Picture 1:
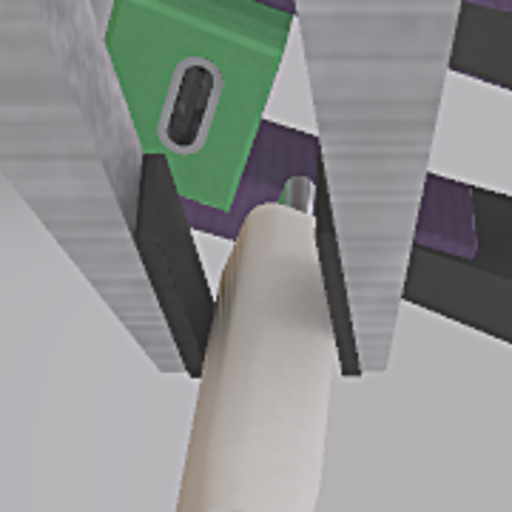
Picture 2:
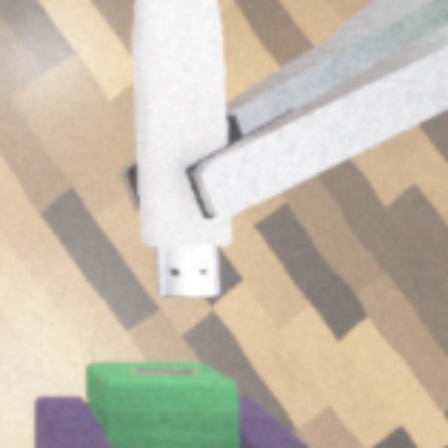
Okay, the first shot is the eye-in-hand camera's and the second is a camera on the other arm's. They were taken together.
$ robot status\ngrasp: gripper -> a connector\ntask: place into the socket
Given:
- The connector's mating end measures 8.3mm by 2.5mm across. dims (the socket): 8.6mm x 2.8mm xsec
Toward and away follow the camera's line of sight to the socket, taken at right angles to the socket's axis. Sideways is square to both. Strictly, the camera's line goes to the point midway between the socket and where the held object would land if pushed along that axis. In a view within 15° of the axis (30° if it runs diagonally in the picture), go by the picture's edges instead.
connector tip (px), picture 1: [288, 212]
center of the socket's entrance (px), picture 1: [190, 106]
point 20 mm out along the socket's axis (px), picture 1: [150, 225]
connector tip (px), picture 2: [188, 295]
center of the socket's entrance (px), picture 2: [164, 371]
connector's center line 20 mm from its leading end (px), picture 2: [181, 148]
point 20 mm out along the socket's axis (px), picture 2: [160, 233]
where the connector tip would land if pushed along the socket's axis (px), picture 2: [190, 386]
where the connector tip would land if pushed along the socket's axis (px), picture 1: [303, 143]

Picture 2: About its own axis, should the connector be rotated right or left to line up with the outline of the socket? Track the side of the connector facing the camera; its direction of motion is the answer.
right

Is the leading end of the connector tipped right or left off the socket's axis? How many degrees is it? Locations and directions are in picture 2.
0.9° right

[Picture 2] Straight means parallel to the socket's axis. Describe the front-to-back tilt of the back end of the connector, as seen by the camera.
Leaning toward the camera

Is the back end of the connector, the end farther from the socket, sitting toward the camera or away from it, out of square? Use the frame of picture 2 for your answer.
Toward the camera

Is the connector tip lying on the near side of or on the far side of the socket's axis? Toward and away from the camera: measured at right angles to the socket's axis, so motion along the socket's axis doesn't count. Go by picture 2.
near side

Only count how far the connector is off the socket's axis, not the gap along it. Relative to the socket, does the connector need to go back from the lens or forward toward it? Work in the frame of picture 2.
Back from the lens, 10.0 mm.

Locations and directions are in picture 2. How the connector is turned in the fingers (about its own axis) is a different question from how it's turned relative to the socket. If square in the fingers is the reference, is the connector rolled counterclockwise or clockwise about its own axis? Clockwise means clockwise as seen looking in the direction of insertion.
clockwise
